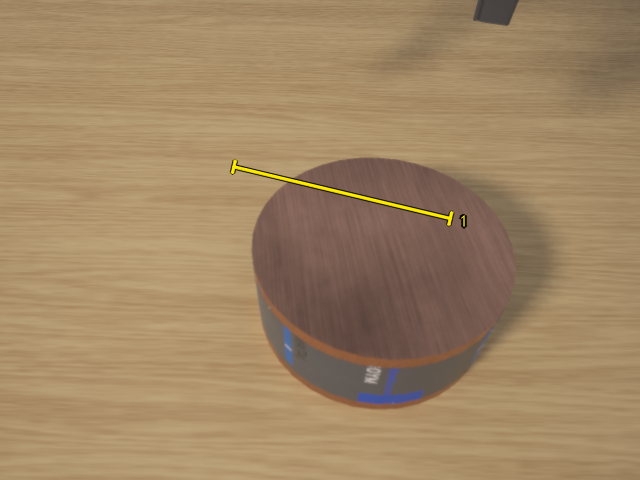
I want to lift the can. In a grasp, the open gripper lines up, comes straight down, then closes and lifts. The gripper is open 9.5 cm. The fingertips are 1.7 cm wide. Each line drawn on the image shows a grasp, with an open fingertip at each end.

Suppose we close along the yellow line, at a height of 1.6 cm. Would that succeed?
No.

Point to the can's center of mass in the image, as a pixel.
(376, 272)
